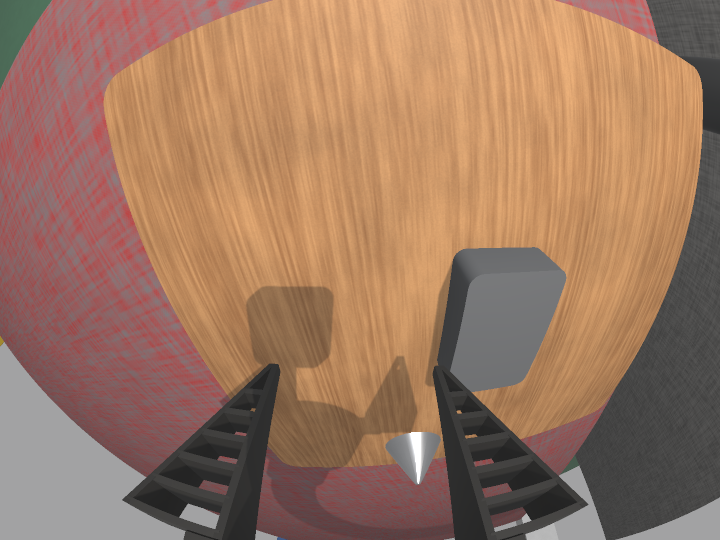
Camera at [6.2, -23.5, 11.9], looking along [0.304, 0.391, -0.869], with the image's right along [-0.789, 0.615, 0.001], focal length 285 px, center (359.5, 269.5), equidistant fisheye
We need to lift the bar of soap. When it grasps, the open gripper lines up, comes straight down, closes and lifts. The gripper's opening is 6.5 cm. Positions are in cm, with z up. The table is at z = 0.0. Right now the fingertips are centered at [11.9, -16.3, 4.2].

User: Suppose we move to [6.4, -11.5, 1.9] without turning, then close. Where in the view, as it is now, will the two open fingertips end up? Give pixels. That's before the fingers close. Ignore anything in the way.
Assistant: [439, 338] and [544, 331]

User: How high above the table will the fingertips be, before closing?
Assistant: 1.9 cm

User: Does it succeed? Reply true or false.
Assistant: true
